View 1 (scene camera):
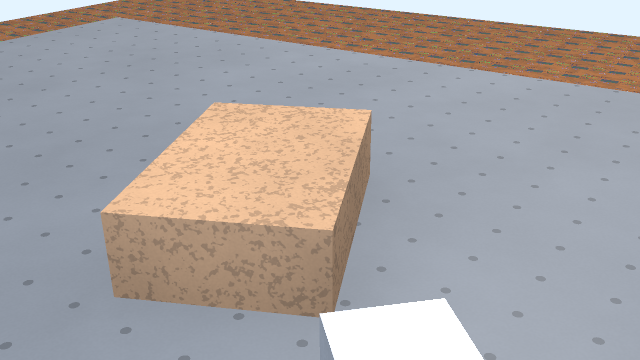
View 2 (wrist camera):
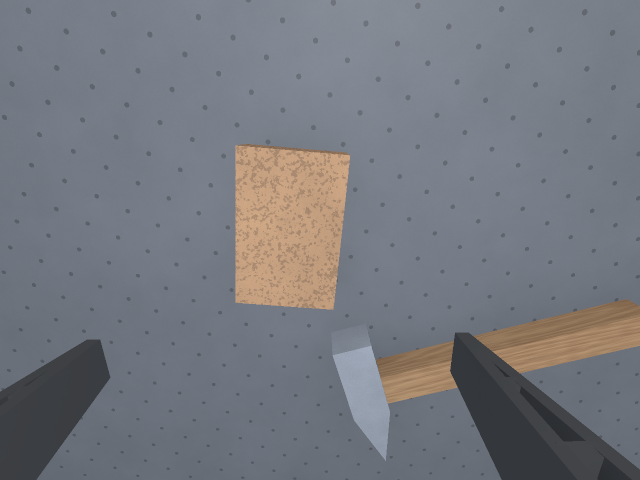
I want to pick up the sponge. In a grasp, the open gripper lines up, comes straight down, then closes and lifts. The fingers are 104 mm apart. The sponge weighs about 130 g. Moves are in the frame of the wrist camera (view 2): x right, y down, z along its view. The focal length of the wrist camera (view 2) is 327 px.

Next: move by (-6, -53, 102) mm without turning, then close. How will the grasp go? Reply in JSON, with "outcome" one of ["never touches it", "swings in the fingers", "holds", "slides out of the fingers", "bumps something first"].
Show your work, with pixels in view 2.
Open fingertips: (204, 211) and (375, 208)
Their height above the table: 14 mm
Way in: clear.
The fingers overlap it by 13 mm from their tips.
Width at the pads: 63 mm
Once gripped, the pads press on it about 5° from head-on.
Weight: about 130 g
Center of mass: (290, 228), 12 mm horizontally from the middle of where it's gripped
The pads can hold that.
Answer: {"outcome": "holds"}

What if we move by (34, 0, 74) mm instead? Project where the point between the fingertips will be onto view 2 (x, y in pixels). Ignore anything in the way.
(360, 305)
